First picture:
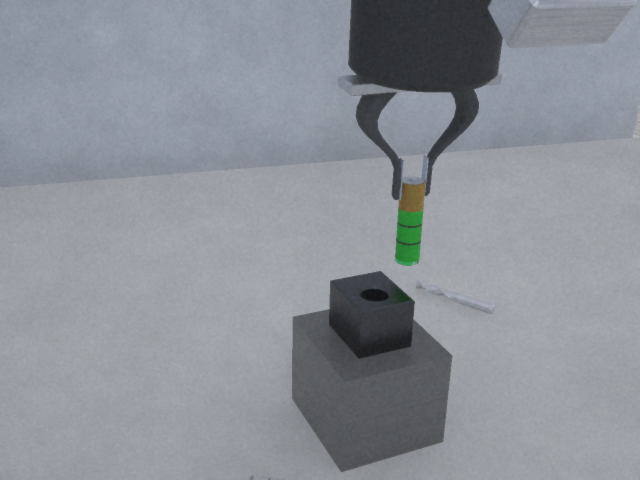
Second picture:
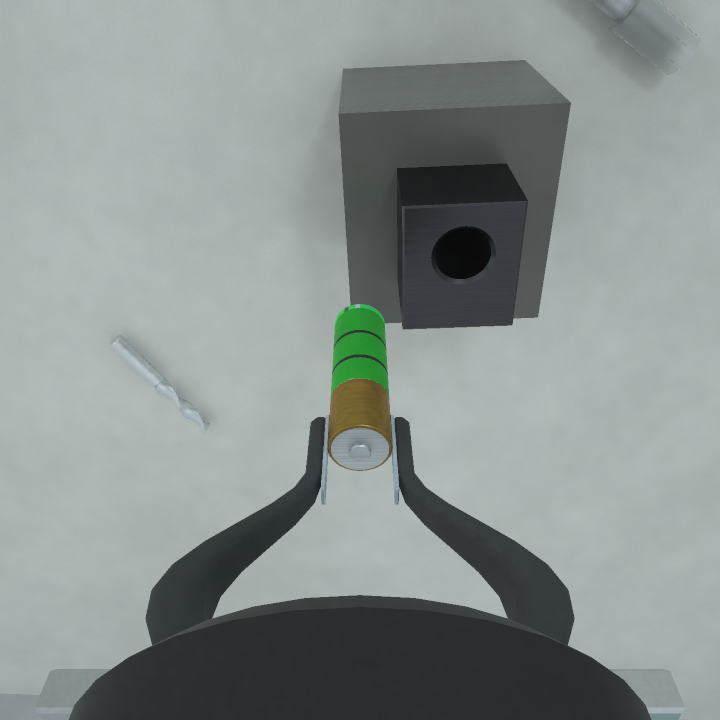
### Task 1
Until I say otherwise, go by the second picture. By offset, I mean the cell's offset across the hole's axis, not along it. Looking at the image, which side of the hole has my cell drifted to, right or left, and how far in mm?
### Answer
Left, 31.4 mm

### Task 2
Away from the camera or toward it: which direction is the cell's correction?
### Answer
Toward the camera.

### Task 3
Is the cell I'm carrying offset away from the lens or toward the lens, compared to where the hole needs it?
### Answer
It's offset away from the lens.
